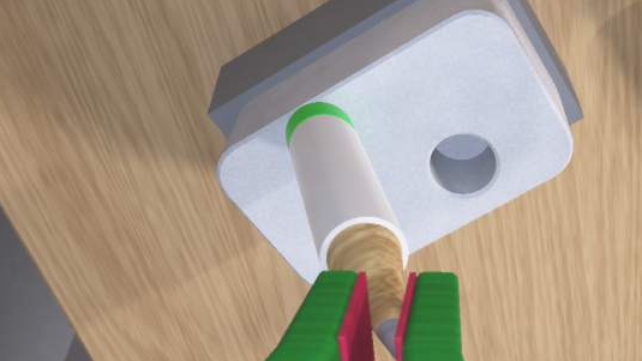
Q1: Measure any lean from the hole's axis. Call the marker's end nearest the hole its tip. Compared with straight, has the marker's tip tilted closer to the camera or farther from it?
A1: Farther from the camera.
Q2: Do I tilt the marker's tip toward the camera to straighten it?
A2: Yes.
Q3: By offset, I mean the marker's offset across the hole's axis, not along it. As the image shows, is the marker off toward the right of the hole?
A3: No
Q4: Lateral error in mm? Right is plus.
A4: -36.3 mm
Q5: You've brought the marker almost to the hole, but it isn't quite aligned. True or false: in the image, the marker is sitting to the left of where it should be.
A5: True
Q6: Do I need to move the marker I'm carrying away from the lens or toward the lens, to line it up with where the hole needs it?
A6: I need to move it away from the lens.
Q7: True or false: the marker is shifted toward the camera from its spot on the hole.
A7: True
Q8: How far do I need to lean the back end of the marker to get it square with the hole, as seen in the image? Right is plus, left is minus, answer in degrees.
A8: -13°
